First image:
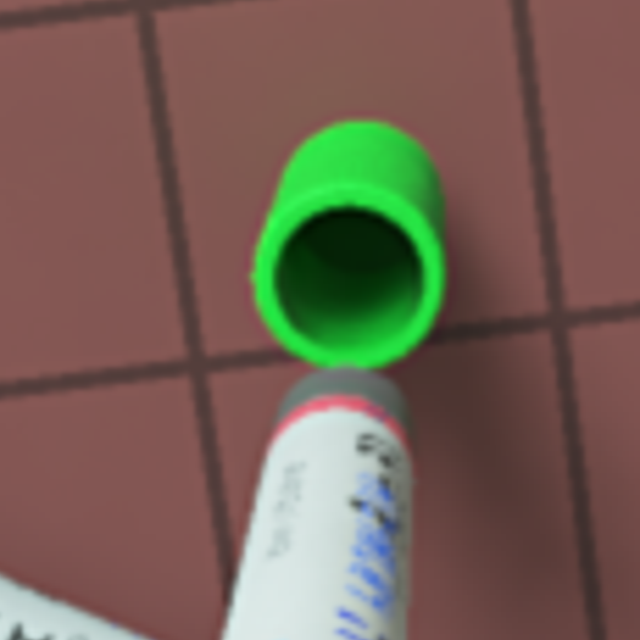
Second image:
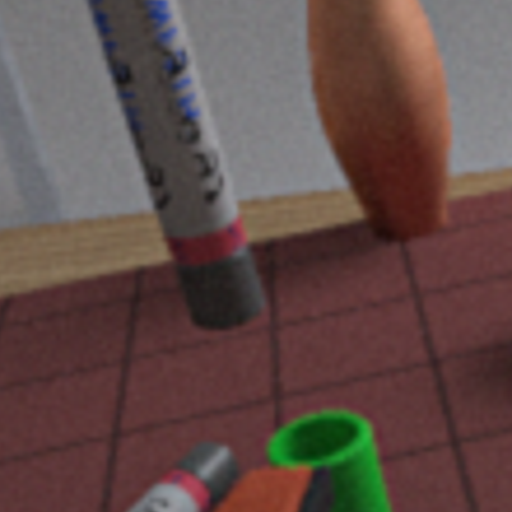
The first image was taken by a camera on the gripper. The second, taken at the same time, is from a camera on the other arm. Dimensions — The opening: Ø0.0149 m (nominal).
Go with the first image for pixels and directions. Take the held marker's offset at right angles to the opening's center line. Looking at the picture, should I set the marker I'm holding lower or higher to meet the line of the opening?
higher
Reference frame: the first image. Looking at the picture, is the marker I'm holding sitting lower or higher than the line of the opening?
lower
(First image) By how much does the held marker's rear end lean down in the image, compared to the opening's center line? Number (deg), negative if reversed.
1
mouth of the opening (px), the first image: (349, 279)
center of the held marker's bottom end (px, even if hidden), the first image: (345, 431)
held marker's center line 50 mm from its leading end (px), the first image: (322, 595)
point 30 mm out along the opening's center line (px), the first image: (338, 341)
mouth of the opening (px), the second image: (317, 438)
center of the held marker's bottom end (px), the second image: (229, 315)
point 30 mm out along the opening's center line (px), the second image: (277, 292)
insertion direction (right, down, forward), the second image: [0.13, 0.87, 0.48]
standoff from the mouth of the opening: 27.3 mm
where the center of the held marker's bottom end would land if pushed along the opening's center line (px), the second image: (269, 448)
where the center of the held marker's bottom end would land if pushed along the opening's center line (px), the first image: (354, 367)
